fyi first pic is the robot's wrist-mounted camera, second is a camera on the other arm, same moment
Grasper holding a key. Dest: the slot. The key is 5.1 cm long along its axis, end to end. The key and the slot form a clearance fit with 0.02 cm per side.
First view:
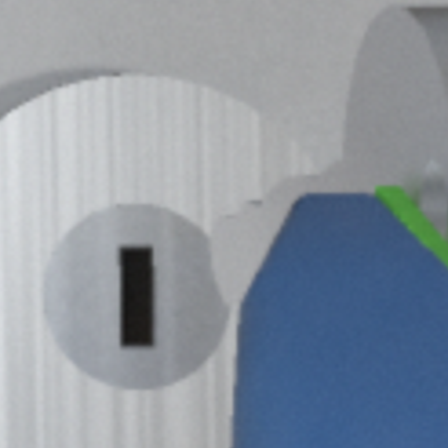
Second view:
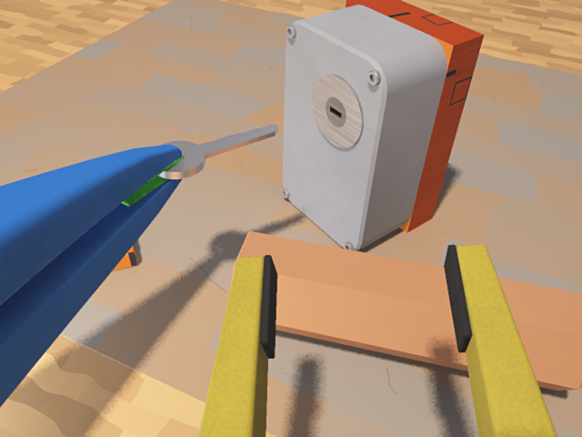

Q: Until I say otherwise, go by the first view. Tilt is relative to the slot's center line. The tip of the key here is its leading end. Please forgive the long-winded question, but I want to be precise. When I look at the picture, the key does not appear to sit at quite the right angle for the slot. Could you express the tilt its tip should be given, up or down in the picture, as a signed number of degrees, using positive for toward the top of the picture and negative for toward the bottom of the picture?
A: +3.8°

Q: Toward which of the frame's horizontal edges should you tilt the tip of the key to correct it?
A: Toward the top edge

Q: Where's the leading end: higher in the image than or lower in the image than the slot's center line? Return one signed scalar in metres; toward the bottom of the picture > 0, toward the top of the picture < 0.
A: -0.0040

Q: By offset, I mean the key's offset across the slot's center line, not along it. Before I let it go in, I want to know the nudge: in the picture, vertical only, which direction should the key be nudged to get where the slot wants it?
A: Down

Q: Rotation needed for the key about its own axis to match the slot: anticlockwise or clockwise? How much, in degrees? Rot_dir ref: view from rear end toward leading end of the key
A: 0.4 degrees clockwise
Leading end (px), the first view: [227, 248]
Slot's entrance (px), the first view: [137, 296]
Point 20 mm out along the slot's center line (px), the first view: [201, 310]
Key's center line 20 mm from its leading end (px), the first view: [313, 233]
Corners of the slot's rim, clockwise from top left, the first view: [118, 244], [153, 244], [155, 348], [120, 348]
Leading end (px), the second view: [277, 127]
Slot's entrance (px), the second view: [335, 112]
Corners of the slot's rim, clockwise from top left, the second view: [330, 106], [341, 113], [341, 118], [329, 111]
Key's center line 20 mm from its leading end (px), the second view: [231, 142]
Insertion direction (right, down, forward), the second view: [0.79, -0.38, 0.47]
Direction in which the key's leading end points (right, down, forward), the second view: [0.83, -0.35, 0.43]
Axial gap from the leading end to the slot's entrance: 0.0265 m
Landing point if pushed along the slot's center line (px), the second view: [329, 107]
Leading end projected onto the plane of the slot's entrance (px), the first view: [138, 237]

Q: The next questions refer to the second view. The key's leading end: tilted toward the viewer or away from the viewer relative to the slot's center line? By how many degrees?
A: 3.0 degrees toward
